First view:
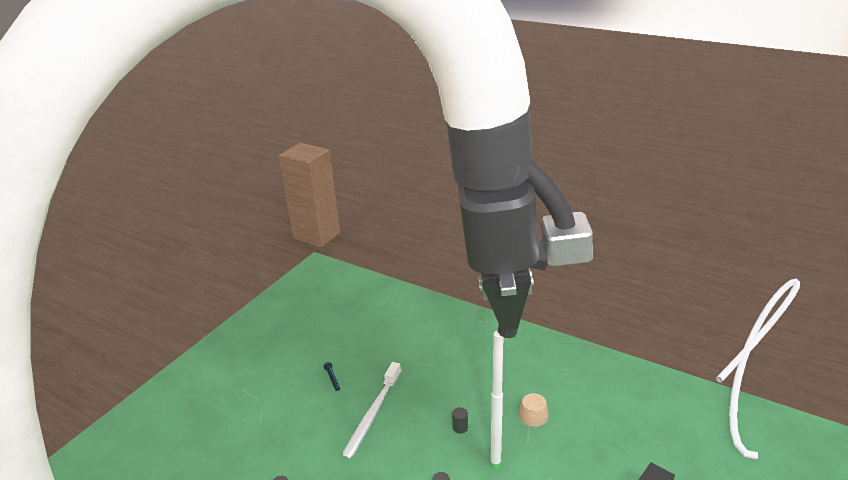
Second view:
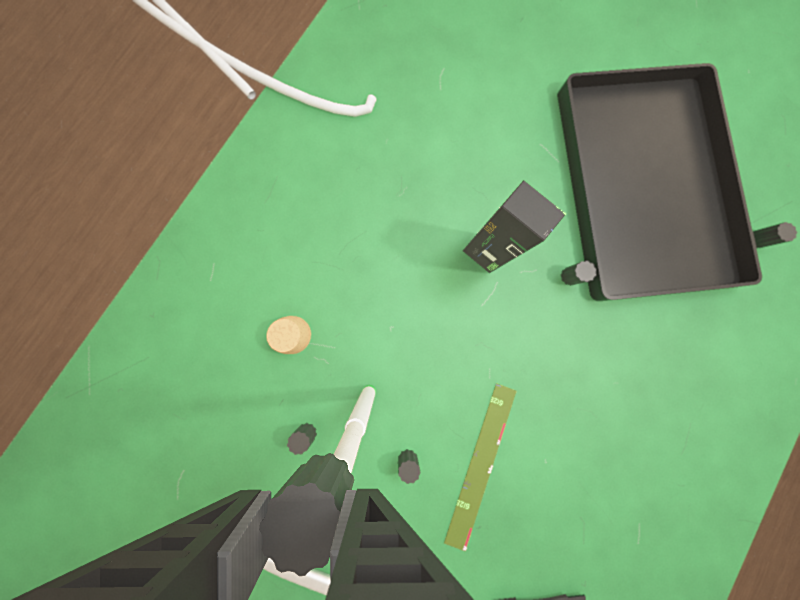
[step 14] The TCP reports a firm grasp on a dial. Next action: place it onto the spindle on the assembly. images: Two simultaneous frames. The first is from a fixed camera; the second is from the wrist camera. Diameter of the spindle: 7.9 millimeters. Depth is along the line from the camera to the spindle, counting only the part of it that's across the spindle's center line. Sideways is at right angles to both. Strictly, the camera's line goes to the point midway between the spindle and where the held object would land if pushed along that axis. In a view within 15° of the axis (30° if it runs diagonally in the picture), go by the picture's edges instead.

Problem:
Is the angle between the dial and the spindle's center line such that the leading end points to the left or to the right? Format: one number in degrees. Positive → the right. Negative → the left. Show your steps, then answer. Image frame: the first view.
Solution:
Leading end at (507, 332)
10 mm back along its center line: (508, 322)
If it were straight, that would be at (507, 322)
The difference has a component of 1.4 px to the right
At about 1.29 px/mm, that's 1.4 / 1.29 = 1.1 mm
Its back end leans asin(1.1 / 10) = 6° that way, so its leading end points to the left
Answer: -6

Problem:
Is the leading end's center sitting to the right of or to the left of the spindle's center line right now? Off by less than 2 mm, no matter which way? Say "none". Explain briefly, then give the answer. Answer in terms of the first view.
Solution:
Leading end at (507, 332), spindle at (498, 333)
Gap along the axis ≈ 1.0 mm
Pushed straight on, it lands at (507, 333)
Its miss has a component of 8.6 px to the right
Scale that way ≈ 1.28 px/mm
Offset = 8.6 / 1.28 = 6.7 mm
Answer: Right
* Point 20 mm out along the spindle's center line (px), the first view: (498, 313)
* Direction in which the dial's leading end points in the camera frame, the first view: [-0.07, 0.83, 0.56]
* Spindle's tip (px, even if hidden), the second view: (323, 512)
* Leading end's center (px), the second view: (323, 486)
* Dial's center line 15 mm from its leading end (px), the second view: (308, 514)
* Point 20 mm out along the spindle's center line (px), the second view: (299, 575)
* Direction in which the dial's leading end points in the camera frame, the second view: [-0.04, 0.21, 0.98]
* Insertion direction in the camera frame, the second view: [-0.03, 0.10, 0.99]
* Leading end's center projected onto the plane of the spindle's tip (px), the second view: (324, 484)
